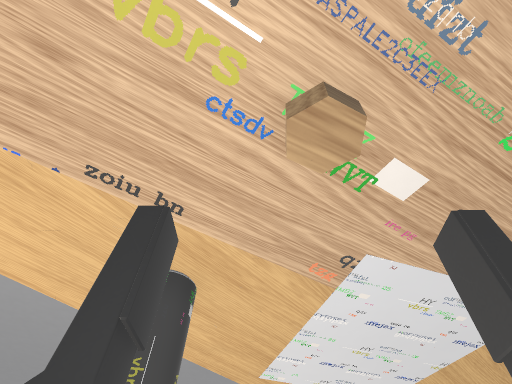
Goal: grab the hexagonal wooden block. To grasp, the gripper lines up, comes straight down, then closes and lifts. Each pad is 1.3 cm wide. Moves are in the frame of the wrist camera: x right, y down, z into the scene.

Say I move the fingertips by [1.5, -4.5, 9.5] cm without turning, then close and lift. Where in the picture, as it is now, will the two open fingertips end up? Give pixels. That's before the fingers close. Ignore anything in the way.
[244, 129] and [368, 130]

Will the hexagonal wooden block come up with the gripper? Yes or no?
Yes

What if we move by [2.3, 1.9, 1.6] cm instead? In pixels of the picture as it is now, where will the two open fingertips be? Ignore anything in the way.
[257, 276] and [482, 281]

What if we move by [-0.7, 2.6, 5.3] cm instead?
[189, 269] and [351, 273]

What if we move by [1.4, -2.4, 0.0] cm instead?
[225, 136] and [493, 137]

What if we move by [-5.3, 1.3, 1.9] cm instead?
[32, 256] and [243, 260]
